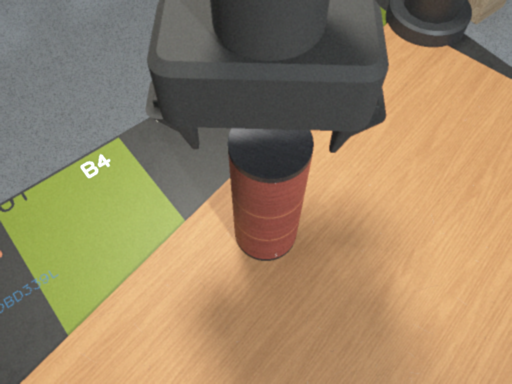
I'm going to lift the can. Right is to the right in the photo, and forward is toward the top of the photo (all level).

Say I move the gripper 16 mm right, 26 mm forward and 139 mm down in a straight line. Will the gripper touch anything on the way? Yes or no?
Yes
